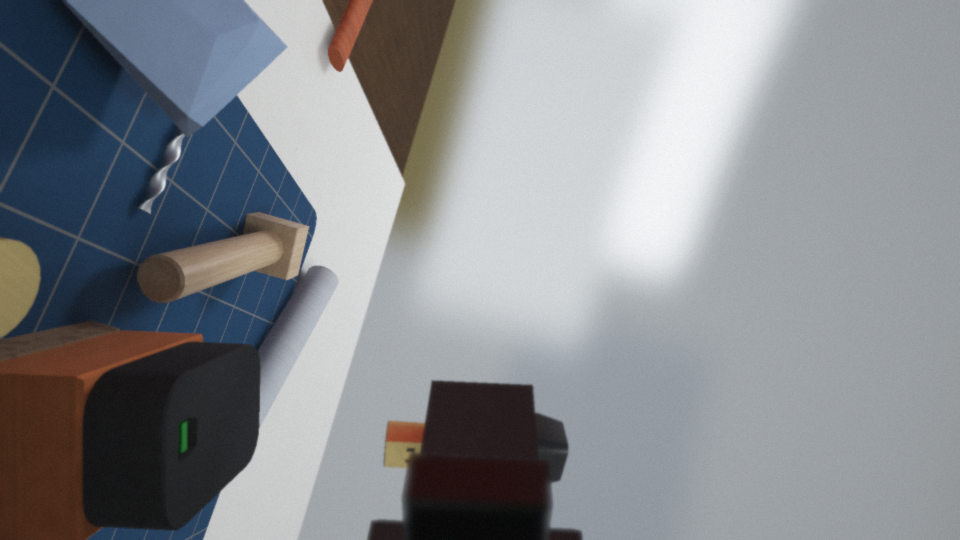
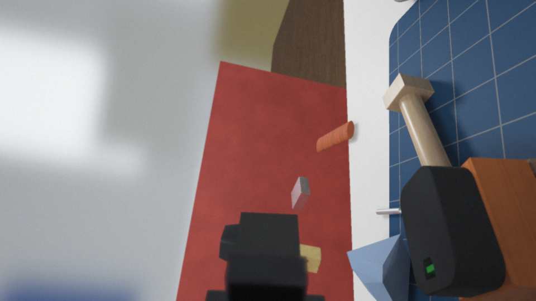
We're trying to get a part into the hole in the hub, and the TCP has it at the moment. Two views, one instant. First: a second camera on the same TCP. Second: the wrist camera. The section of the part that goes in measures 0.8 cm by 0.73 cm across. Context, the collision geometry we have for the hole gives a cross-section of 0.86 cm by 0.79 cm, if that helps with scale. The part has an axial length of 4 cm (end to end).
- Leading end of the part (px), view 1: [385, 441]
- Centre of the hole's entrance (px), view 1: [188, 437]
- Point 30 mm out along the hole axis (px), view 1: [322, 443]
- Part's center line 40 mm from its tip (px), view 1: [559, 450]
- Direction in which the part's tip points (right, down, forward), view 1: [-0.99, -0.09, -0.11]
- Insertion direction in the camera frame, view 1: [-1.00, -0.04, 0.01]
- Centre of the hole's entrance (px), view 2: [428, 268]
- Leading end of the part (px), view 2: [319, 259]
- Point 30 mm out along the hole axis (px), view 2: [353, 264]
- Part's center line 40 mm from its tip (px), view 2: [222, 241]
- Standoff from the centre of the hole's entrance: 43.7 mm
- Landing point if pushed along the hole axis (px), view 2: [427, 264]
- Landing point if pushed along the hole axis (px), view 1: [191, 432]
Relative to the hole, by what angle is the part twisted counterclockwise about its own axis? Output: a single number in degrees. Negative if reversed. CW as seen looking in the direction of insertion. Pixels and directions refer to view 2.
26.3
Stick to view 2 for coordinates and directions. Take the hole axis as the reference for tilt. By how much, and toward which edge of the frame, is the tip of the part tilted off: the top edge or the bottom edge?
7.6° toward the bottom edge
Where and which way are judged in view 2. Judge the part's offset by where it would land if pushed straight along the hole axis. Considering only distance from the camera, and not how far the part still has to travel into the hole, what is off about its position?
It is too far from the camera
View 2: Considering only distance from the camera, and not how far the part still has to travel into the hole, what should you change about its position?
Move it closer to the camera
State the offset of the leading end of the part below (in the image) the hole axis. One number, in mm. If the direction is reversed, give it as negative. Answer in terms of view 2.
-1.5
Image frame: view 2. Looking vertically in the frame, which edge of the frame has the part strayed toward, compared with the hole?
The top edge
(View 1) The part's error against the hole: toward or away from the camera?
Away
